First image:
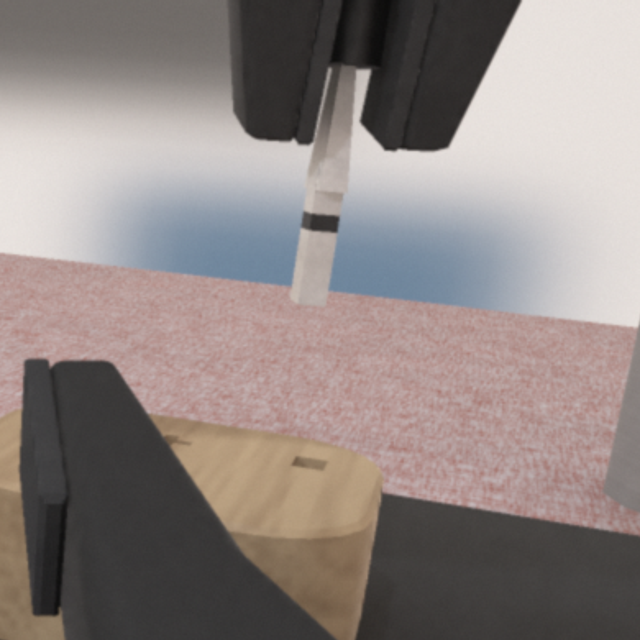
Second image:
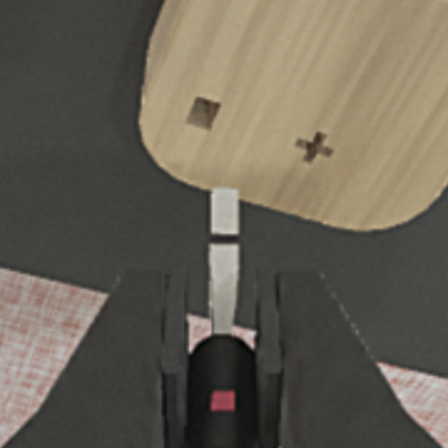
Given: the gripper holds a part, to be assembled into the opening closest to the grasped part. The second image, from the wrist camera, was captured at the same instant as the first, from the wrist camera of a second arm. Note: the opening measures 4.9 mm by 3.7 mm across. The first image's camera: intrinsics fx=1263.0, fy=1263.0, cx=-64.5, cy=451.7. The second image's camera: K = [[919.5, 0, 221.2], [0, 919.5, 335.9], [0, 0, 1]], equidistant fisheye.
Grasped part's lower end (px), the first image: [307, 303]
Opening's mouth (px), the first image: [309, 463]
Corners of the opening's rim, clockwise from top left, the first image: [296, 455], [328, 461], [323, 471], [290, 465]
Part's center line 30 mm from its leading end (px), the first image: [350, 25]
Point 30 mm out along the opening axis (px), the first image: [349, 203]
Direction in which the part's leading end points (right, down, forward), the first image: [-0.08, 0.96, 0.26]
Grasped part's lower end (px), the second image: [224, 201]
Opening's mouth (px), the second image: [203, 113]
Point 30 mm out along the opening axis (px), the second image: [199, 263]
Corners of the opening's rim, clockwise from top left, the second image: [196, 95], [221, 103], [209, 130], [184, 123]
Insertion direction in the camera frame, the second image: [0.00, -0.75, 0.66]
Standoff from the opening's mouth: 19 mm
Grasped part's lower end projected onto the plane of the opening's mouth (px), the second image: [224, 114]
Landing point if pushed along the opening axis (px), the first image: [284, 460]
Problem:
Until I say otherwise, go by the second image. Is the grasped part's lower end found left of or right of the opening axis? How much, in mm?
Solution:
Right, 3 mm
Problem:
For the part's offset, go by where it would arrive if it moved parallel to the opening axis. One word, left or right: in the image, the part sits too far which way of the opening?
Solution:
right
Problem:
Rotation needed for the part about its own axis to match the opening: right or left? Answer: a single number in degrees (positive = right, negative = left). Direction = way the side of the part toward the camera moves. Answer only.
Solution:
19
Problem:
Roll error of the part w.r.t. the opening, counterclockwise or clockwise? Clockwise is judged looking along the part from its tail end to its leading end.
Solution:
Counterclockwise
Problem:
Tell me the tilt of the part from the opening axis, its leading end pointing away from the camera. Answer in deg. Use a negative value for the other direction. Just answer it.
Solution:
-1
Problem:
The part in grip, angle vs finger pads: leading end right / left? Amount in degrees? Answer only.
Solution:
Right, 1°
